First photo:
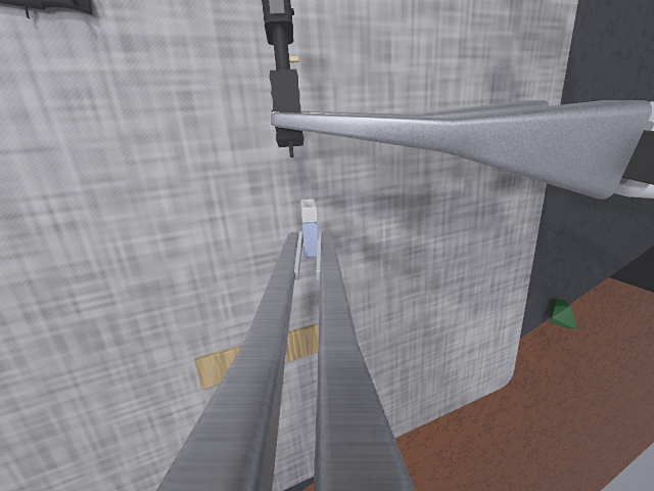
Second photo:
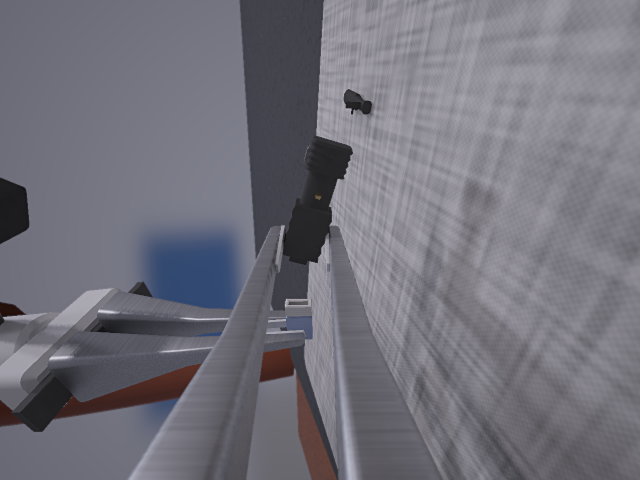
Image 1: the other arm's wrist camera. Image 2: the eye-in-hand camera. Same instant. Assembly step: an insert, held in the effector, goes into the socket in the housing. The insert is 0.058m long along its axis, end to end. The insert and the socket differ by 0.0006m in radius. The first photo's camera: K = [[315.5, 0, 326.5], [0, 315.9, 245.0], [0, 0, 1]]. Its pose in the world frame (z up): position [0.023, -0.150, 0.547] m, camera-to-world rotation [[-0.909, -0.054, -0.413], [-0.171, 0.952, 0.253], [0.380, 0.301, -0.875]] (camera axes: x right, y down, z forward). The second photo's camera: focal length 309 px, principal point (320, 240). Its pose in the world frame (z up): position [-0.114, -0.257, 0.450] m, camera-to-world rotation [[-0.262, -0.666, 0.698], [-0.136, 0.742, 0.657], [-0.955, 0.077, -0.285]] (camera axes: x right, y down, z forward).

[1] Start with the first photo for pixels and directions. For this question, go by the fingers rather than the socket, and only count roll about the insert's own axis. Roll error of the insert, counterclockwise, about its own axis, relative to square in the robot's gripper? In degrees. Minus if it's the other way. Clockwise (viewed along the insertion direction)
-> 0.3

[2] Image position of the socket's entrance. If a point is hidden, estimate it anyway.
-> (308, 203)

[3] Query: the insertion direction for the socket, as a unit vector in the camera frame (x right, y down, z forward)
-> [0.02, 0.91, 0.42]

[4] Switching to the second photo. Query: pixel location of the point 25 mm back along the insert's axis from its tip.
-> (311, 216)

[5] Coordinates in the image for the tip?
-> (297, 262)

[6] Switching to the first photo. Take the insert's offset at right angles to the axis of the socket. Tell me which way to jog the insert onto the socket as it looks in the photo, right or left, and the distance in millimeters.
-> Right, 5.8 millimeters

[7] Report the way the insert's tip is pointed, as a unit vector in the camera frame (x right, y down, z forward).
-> [0.09, 0.99, 0.14]

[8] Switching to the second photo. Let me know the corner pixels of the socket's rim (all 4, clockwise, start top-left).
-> (288, 300), (308, 300), (308, 304), (288, 304)

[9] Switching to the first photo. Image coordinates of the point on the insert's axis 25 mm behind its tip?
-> (285, 91)

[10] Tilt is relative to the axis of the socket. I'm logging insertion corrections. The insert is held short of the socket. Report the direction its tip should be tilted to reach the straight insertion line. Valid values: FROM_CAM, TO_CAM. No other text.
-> FROM_CAM

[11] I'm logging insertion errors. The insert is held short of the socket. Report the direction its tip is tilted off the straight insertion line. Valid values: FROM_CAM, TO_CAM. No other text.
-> TO_CAM

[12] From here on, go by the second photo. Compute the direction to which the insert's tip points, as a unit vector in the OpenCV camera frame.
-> [-0.28, 0.86, 0.44]

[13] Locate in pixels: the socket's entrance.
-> (298, 302)

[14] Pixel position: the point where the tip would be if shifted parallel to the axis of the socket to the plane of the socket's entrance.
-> (299, 294)

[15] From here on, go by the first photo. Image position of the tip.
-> (291, 156)

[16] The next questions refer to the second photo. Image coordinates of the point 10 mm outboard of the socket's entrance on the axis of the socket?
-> (297, 286)

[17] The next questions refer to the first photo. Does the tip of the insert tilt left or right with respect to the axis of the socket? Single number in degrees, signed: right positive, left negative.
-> 2.4

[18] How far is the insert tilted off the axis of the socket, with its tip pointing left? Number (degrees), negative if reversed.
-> -2.4

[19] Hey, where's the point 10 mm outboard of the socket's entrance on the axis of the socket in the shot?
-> (307, 180)

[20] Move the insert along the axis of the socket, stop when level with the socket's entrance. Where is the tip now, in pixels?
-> (294, 203)

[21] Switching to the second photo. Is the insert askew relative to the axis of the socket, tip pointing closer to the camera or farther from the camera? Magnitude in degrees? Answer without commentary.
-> 0.6° closer

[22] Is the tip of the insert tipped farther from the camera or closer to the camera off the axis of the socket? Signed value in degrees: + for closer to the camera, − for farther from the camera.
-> 0.6
